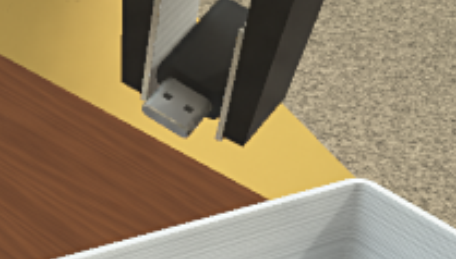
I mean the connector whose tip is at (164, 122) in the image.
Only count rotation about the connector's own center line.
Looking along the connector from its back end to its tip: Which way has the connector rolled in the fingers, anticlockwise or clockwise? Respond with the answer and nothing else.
anticlockwise

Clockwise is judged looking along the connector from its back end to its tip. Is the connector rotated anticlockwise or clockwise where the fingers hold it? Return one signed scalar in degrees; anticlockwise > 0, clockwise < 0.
6

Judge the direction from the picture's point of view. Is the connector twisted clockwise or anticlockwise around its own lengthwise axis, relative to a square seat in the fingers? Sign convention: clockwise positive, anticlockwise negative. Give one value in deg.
6

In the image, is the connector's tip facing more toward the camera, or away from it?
toward
